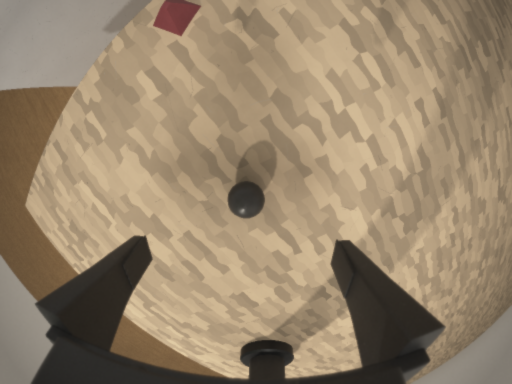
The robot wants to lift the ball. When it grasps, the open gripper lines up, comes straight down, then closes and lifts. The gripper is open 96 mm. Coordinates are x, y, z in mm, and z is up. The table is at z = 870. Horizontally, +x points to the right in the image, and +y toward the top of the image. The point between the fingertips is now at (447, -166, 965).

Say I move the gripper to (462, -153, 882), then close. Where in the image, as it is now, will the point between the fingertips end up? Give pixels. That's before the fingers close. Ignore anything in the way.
(265, 177)

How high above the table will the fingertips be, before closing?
12 mm

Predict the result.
A finger catches its edge, and pushes it aside.

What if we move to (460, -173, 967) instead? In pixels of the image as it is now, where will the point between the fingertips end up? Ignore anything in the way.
(264, 265)

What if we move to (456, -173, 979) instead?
(256, 284)
